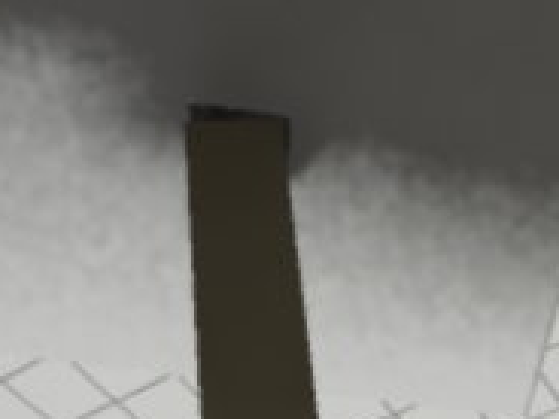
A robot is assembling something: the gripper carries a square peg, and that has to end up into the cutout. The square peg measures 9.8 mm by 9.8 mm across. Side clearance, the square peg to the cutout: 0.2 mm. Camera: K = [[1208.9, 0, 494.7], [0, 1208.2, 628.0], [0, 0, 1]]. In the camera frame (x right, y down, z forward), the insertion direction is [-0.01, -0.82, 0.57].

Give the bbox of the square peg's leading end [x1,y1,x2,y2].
[189, 120, 282, 197]

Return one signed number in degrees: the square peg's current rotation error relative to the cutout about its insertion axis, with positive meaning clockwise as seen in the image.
-6

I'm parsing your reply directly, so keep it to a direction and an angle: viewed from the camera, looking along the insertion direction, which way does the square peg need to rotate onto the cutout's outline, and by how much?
clockwise 6°

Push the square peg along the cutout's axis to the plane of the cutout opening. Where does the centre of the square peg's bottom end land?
x=240, y=144

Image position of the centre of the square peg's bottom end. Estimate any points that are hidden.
x=237, y=160

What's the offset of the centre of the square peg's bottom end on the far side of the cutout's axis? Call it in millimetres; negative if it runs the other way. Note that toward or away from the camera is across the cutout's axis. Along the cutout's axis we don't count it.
-1.3

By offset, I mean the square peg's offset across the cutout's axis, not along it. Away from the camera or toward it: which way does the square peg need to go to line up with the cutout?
away

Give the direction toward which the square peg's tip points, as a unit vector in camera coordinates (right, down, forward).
[-0.17, -0.82, 0.55]

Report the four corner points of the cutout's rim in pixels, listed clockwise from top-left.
x=190, y=104, x=289, y=119, x=285, y=201, x=192, y=188

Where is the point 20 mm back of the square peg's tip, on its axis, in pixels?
x=248, y=285

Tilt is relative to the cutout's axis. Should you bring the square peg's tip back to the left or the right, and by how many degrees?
The right, 9°

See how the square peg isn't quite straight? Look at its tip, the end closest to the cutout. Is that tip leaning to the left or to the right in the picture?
Left

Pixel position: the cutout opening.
x=239, y=154

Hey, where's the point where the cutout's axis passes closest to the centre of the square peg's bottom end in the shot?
x=236, y=170

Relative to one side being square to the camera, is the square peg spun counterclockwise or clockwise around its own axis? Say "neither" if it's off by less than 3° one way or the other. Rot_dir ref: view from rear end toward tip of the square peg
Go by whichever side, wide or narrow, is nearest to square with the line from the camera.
neither

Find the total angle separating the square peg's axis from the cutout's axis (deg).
9
